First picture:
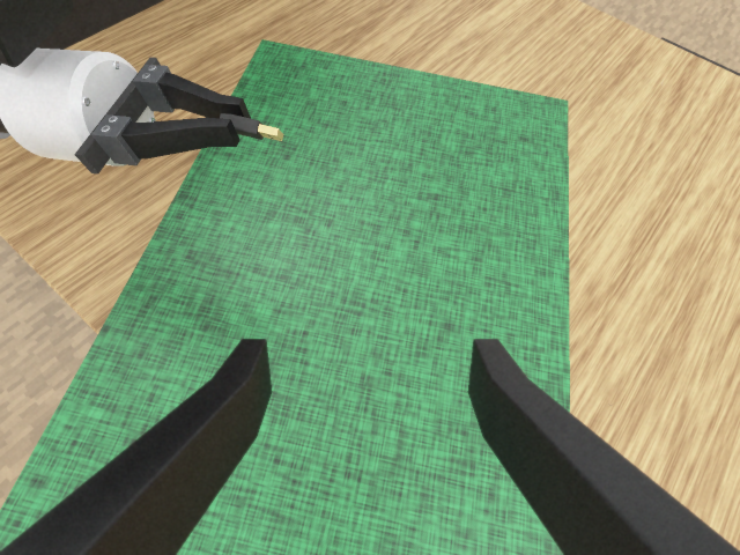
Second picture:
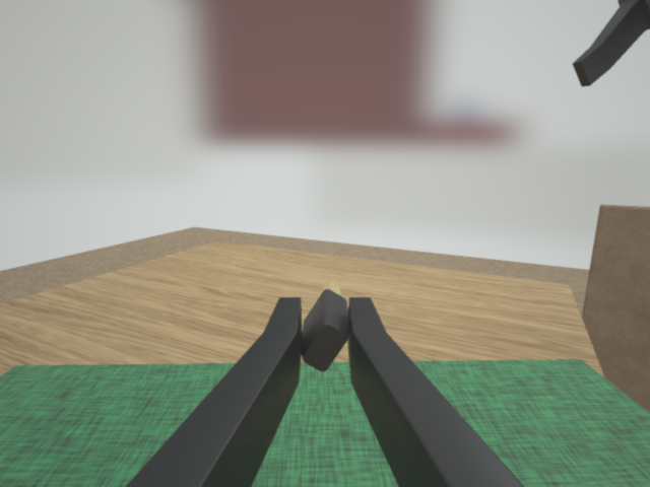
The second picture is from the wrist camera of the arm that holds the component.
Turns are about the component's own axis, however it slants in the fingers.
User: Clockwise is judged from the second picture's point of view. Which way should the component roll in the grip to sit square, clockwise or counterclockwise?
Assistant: counterclockwise
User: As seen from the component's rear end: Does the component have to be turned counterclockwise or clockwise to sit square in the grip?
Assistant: counterclockwise
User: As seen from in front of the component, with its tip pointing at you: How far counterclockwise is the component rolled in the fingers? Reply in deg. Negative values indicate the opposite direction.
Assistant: 32
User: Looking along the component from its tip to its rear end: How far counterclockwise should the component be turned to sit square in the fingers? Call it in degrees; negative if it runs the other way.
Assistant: -32
